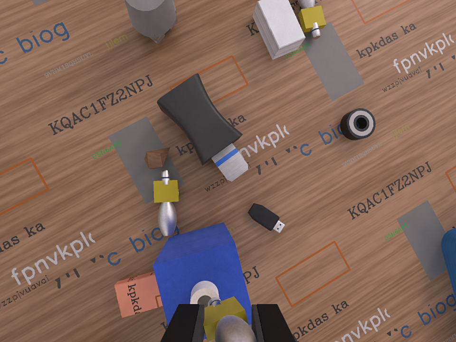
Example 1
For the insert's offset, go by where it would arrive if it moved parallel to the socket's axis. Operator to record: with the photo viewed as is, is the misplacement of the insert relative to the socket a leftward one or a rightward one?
Rightward
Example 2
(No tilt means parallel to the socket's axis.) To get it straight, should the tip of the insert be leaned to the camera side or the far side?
Lean it 3° to the camera side.
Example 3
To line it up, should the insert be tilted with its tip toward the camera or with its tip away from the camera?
Tilt it 3° with its tip toward the camera.
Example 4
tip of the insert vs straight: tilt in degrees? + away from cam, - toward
+3°
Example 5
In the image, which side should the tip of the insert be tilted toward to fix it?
Right
